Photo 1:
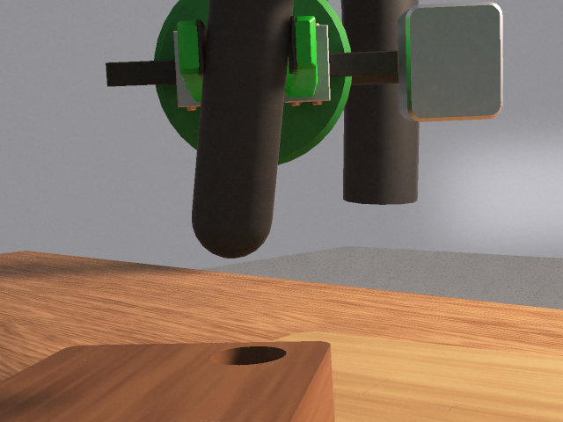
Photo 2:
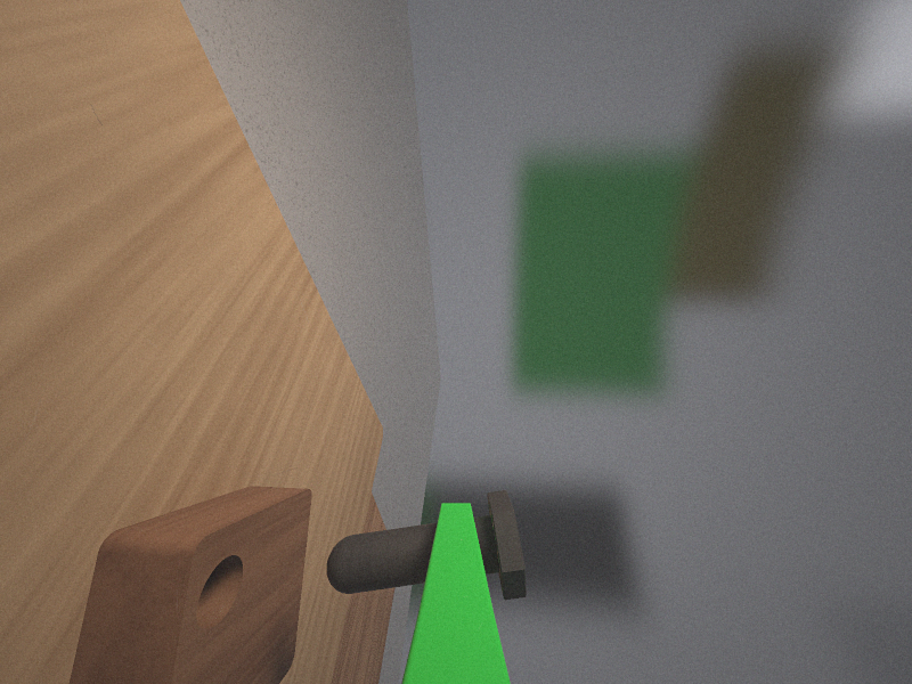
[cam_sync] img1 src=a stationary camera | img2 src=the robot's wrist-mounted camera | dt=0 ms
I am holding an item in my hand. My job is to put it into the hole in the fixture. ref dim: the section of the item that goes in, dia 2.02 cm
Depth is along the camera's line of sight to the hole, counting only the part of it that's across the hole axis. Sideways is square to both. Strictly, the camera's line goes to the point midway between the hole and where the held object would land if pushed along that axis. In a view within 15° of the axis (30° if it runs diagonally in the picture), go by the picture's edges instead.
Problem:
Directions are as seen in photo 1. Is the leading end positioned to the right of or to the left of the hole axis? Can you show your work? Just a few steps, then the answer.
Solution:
Leading end at [228, 256], hole at [248, 355]
Gap along the axis ≈ 30.0 mm
Pushed straight in, it lands at [236, 374]
Its miss has a component of 13.6 px left
Scale that way ≈ 3.77 px/mm
Offset = 13.6 / 3.77 = 3.6 mm
Answer: left
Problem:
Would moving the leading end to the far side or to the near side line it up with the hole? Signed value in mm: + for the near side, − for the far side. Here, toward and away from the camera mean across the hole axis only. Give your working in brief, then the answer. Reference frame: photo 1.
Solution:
Photo 1: leading end at [228, 256], hole at [248, 355]
Photo 2: leading end at [328, 566], hole at [221, 590]
Let g be the gap along the axis, d the offset away from photo 1's camera, and s the offset to the right in photo 1
s ≈ -3.6 mm
In photo 1 it looks 24.6 mm out along the axis: 0.97 g + 0.23 d = 24.6
In photo 2 it looks -10.0 mm across the axis (down is positive): 0.66 d - 0.75 s = -10.0
Solving: g = 29.9 mm, d = -19.2 mm
Answer: -19.2
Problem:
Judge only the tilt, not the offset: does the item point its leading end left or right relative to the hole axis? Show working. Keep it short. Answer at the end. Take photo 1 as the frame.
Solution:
Leading end at [228, 256]
50 mm back along its center line: [246, 55]
If it were straight, that would be at [215, 56]
The difference has a component of 30.9 px right
At about 4.09 px/mm, that's 30.9 / 4.09 = 7.6 mm
Its back end leans asin(7.6 / 50) = 9° that way, so its leading end points left
Answer: left
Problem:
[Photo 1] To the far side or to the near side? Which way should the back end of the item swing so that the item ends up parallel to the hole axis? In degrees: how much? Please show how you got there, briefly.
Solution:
If it were straight, the item would be seen about 84° from end-on
It's seen about 79° from end-on
Its back end leans 84 - 79 = 5° to the near side, so its leading end points to the far side
Answer: 5° to the far side
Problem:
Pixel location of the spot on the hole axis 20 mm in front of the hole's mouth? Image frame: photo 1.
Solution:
[244, 283]
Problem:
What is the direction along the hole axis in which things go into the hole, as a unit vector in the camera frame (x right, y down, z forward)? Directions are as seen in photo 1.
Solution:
[0.06, 1.00, 0.06]
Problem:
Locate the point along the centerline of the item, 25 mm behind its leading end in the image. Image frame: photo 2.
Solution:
[389, 557]
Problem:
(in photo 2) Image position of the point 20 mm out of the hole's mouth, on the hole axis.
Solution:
[275, 594]
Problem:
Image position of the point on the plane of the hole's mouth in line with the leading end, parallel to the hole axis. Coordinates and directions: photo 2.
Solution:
[258, 561]
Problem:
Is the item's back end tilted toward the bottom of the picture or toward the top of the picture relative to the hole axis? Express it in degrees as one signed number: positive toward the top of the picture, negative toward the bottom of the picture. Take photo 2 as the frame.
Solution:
+10
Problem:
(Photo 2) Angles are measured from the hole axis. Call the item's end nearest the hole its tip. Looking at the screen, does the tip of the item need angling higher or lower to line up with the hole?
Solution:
Higher
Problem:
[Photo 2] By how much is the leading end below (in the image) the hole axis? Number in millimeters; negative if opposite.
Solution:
-9.5
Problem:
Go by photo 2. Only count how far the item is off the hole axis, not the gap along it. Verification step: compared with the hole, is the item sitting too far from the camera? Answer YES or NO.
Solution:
YES
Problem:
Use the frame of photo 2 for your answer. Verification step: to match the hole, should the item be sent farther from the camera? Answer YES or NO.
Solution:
NO
